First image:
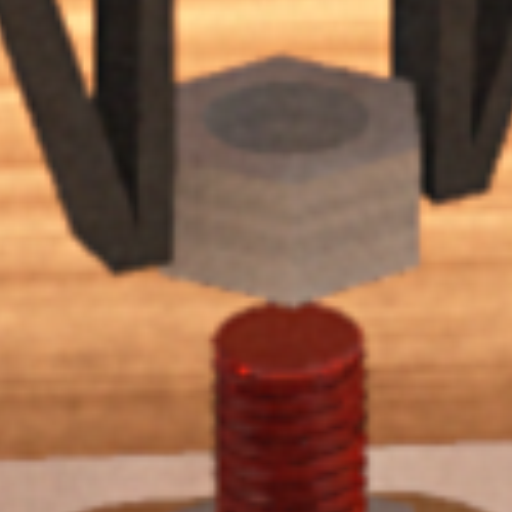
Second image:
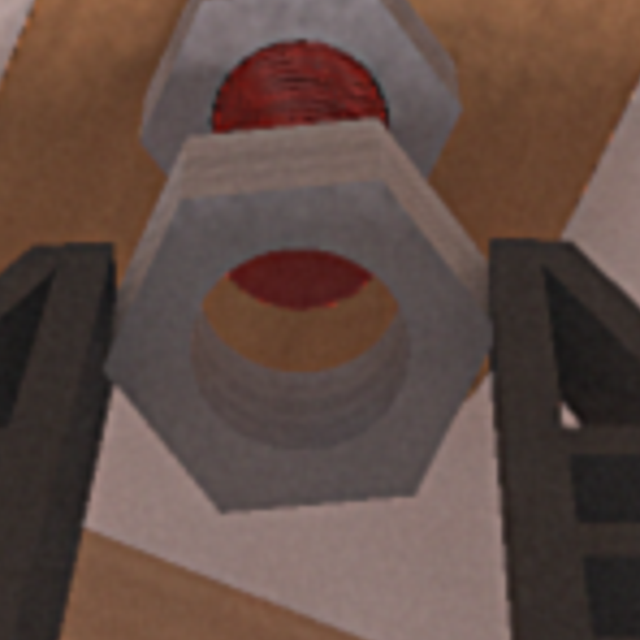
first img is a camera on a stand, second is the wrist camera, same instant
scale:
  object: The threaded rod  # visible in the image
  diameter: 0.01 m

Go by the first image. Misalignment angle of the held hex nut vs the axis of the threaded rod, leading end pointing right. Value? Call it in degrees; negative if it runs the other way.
0
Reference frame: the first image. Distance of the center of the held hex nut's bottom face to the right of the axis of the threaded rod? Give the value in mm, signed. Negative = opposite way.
0.0
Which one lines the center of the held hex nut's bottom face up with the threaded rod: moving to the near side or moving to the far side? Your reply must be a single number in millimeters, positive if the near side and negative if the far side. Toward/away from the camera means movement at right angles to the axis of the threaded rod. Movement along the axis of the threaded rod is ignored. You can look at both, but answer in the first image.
-0.1
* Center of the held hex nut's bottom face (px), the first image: [287, 239]
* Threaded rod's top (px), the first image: [288, 334]
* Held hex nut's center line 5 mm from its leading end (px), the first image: [286, 168]
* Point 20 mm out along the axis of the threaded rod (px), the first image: [283, 47]
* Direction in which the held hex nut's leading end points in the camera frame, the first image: [-0.04, 0.89, 0.45]
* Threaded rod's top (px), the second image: [300, 227]
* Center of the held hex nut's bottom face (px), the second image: [300, 277]
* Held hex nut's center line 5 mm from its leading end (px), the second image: [300, 319]
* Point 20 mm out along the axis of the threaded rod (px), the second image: [300, 397]
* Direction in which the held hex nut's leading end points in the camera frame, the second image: [0.02, -0.29, 0.96]
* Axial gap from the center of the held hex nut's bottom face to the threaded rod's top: 6.7 mm
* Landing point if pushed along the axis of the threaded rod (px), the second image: [300, 226]
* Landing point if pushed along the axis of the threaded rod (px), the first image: [289, 334]
